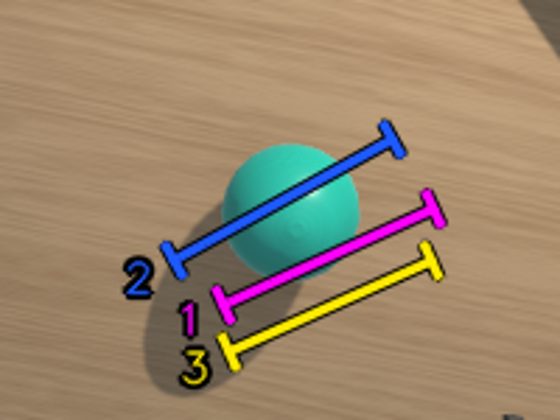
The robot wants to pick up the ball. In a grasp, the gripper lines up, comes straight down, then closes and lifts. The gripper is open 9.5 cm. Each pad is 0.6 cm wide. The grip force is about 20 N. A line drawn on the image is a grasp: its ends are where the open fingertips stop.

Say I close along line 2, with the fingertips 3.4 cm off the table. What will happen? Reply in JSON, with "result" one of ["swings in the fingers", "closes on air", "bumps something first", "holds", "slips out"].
{"result": "holds"}
